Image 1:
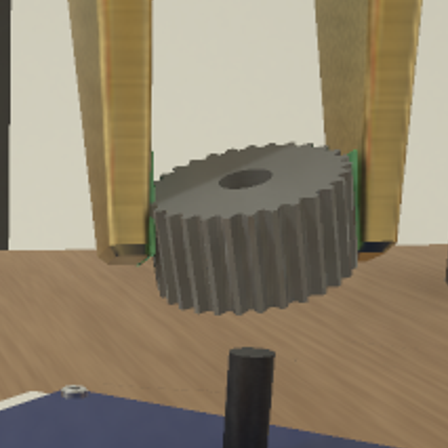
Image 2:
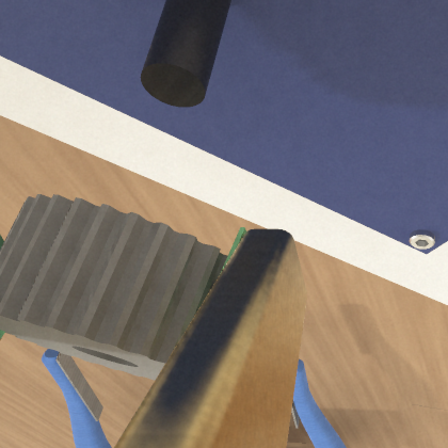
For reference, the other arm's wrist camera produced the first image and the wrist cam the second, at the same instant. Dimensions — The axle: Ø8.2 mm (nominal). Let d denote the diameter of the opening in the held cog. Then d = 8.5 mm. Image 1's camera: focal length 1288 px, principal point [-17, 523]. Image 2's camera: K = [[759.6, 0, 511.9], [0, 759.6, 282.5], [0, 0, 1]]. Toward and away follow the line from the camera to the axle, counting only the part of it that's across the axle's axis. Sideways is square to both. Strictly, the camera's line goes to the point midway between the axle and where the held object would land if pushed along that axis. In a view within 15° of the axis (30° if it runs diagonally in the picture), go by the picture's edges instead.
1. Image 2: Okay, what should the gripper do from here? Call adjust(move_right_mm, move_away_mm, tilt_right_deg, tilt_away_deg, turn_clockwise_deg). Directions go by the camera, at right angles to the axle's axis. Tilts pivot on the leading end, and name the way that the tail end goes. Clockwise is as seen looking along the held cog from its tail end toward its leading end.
adjust(-3.2, -15.5, 6, -16, 0)
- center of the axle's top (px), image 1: [252, 352]
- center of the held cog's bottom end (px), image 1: [256, 271]
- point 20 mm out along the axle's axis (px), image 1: [260, 239]
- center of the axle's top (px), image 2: [173, 86]
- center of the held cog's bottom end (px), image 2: [151, 250]
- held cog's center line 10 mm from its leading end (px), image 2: [123, 316]
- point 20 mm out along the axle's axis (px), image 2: [136, 206]
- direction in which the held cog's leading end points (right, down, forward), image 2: [0.24, -0.92, 0.32]
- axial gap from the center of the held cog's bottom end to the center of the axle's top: 16.8 mm
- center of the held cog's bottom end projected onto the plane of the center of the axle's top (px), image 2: [177, 157]
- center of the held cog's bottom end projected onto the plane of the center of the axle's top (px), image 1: [248, 371]
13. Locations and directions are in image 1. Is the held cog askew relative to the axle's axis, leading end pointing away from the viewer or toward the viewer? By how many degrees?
15° away
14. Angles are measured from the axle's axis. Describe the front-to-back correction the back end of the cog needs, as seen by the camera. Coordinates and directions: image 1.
Leaning away from the camera
